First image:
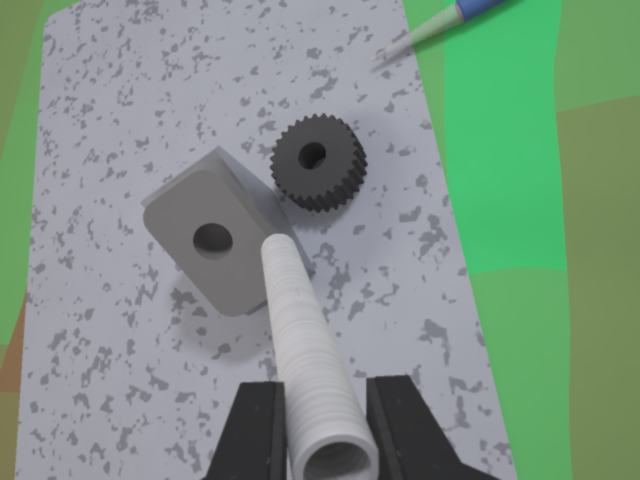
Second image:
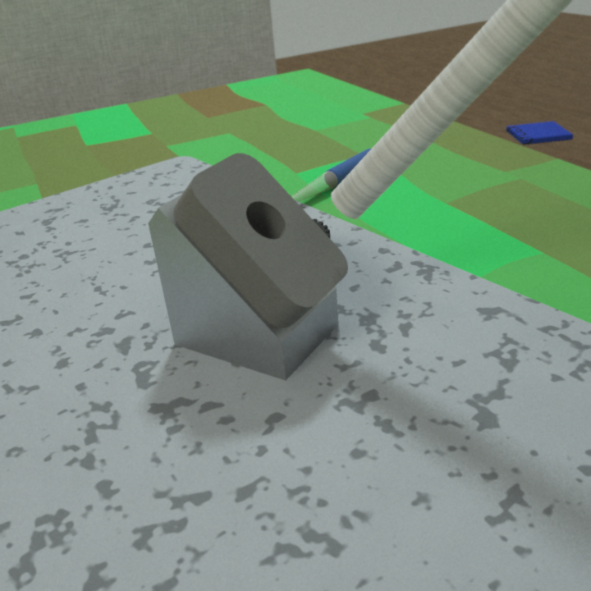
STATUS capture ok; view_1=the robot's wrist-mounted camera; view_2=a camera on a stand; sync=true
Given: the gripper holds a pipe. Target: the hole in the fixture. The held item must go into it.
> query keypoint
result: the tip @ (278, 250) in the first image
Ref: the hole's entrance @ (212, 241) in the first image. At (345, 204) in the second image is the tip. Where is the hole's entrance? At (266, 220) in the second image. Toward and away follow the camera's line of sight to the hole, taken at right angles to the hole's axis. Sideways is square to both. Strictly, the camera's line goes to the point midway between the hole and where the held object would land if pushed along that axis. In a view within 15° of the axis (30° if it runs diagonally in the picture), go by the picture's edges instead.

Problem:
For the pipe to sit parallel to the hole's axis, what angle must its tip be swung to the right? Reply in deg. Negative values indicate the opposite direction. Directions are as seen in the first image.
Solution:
4

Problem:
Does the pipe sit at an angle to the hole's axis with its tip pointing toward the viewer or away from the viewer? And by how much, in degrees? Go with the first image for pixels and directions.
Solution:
away, 7°

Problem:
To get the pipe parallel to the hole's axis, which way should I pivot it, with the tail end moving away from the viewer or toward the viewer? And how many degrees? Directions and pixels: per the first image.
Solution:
away, 7°

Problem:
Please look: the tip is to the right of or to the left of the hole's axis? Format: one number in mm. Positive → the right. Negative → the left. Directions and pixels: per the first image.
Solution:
24

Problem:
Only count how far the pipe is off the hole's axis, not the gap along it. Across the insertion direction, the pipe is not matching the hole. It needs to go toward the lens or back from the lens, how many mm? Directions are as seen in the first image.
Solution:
Back from the lens, 8 mm.

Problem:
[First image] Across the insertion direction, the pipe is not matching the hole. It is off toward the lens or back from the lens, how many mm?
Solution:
Toward the lens, 8 mm.

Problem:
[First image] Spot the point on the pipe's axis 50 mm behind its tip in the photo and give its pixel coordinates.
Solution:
(292, 301)

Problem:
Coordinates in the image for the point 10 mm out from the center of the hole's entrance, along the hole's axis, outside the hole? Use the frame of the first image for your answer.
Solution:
(208, 251)

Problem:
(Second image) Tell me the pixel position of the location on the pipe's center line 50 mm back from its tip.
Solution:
(450, 93)

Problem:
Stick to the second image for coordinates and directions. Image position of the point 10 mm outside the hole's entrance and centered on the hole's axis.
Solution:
(281, 202)

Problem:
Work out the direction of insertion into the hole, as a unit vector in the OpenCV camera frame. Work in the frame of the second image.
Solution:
[-0.52, 0.48, 0.71]

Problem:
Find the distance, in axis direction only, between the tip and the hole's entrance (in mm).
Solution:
12 mm

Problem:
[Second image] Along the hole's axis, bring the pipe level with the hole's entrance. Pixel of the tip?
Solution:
(325, 224)

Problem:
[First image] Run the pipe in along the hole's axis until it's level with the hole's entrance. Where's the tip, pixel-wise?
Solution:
(279, 239)
